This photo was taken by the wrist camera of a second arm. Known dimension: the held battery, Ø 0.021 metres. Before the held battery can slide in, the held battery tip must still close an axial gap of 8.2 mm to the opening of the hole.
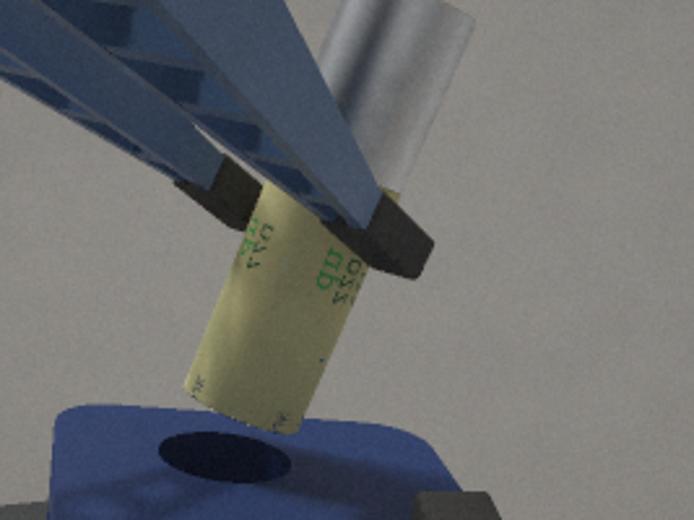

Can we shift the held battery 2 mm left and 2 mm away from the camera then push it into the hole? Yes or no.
No. That move goes the wrong way. Tilt the held battery's upper end 14.7 degrees left and 7.4 degrees towards the camera, pivoting on its lower end. Move the held battery 2 mm left and 2 mm towards the camera. Then guide it straight in.
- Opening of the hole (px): (224, 456)
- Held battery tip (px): (239, 409)
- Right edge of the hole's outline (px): (291, 465)
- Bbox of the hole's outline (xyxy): [158, 431, 291, 483]
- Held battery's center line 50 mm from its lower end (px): (360, 124)
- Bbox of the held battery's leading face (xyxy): [182, 384, 296, 435]
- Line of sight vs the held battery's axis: 78.6 degrees
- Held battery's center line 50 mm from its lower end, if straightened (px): (281, 107)
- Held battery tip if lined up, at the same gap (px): (230, 411)
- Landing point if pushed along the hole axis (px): (233, 453)
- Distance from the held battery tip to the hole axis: 2 mm
